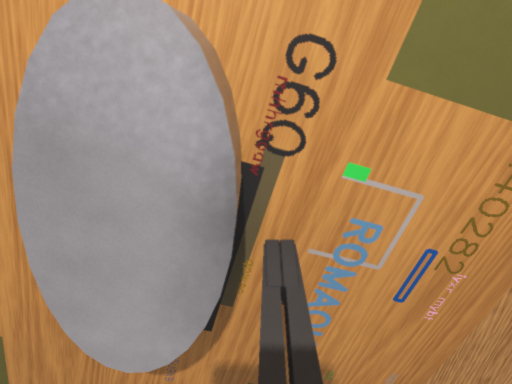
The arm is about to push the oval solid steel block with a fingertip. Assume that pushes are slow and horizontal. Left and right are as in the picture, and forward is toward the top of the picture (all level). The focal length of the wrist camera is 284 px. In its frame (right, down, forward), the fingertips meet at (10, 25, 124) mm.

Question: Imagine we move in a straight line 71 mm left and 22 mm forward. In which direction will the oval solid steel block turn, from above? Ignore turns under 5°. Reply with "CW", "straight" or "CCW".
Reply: CCW

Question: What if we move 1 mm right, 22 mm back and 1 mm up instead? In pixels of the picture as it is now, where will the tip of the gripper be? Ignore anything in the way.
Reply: (279, 290)

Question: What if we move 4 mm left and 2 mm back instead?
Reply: (269, 252)

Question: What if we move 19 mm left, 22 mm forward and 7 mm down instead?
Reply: (235, 196)

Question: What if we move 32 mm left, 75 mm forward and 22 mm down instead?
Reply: (199, 59)
